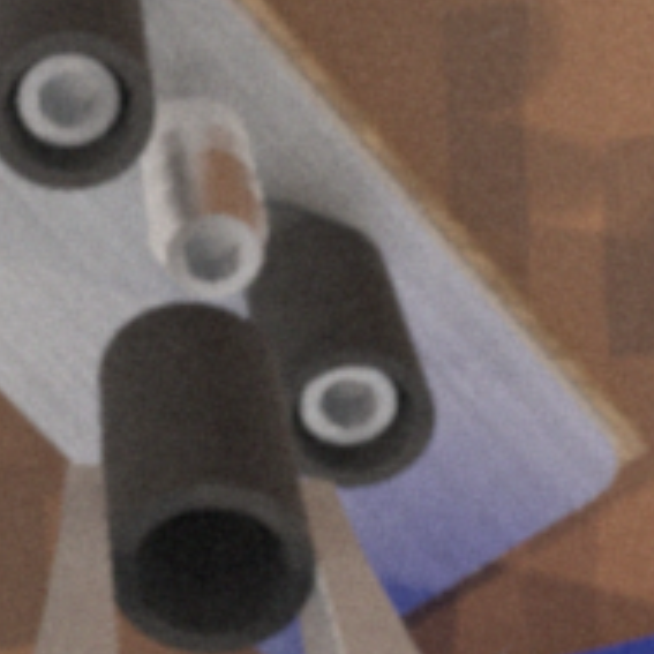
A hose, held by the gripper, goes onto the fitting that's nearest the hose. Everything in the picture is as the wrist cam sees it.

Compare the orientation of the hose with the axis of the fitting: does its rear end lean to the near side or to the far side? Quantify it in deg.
0°

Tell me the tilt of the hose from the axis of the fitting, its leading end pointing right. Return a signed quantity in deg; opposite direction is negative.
0

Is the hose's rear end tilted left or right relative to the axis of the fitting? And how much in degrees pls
0°

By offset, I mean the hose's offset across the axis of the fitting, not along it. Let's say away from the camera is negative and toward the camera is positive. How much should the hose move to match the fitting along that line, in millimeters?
+3.2 mm

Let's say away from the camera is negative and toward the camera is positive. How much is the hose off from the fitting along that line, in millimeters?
-3.2 mm

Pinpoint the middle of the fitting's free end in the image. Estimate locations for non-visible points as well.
(212, 256)

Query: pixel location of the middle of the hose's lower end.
(186, 376)

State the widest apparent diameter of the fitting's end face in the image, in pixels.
95 px

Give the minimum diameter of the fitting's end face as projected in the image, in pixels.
83 px

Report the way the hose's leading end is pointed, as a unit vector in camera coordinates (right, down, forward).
[0.08, -0.41, 0.91]

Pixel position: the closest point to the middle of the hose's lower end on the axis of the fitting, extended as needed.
(227, 341)

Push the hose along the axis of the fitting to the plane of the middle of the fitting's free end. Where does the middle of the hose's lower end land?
(175, 289)
